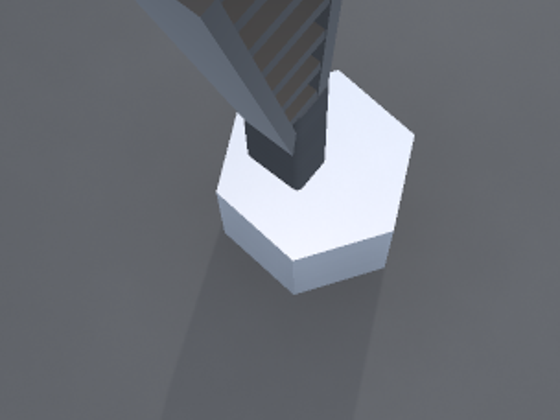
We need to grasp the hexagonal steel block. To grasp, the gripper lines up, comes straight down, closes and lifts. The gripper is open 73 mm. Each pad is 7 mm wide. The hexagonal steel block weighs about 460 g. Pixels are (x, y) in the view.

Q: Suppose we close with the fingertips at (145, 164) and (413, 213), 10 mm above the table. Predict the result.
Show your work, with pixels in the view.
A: Way in: clear.
The fingers overlap it by 24 mm from their tips.
Width at the pads: 44 mm
Once gripped, the pads press on it head-on.
Weight: about 460 g
Center of mass: (315, 185), 0 mm horizontally from the middle of where it's gripped
The pads can hold that.
Answer: It's held firmly, and lifts cleanly.
